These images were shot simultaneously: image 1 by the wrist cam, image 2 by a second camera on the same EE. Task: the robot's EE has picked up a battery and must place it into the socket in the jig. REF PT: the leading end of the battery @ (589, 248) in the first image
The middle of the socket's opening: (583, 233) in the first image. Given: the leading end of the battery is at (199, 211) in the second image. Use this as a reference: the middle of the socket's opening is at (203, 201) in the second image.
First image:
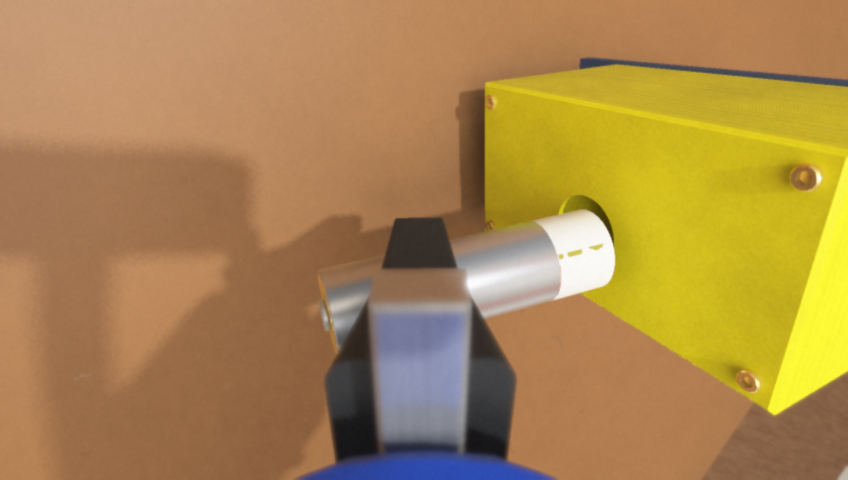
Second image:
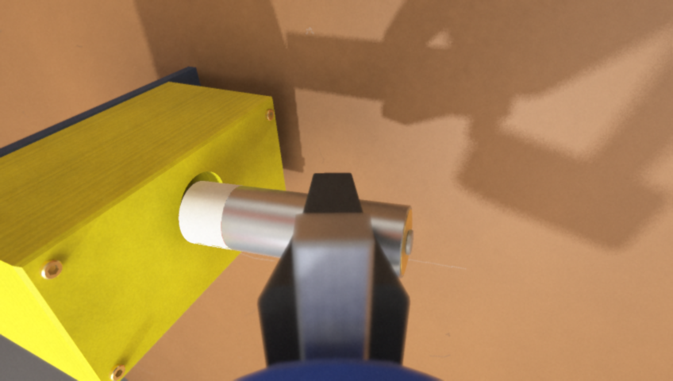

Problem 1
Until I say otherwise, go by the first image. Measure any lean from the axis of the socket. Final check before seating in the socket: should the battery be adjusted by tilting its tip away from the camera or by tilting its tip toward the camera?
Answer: It should be adjusted by tilting its tip 8° away from the camera.
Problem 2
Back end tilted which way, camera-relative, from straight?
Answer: Away from the camera.
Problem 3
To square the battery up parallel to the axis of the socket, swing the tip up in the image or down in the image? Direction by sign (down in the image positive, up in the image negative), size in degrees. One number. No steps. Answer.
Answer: -3
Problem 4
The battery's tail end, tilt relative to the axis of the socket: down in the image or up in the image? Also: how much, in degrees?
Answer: up, 3°
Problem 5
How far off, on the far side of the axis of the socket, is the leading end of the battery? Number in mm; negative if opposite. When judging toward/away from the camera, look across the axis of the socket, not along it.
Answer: -4.6
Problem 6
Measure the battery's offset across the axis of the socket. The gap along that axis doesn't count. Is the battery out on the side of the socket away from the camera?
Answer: No
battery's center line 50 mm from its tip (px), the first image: (410, 293)
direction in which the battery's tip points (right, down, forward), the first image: [0.94, -0.21, 0.26]
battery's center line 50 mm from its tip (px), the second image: (340, 232)
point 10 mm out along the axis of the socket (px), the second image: (226, 208)
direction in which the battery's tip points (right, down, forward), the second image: [-0.95, -0.11, 0.29]
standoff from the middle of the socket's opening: 3.7 mm
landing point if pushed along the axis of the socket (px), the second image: (190, 209)
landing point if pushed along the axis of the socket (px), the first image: (600, 244)
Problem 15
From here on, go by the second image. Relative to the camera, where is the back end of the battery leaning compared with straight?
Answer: Away from the camera
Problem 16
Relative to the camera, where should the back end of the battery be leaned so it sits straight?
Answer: Toward the camera
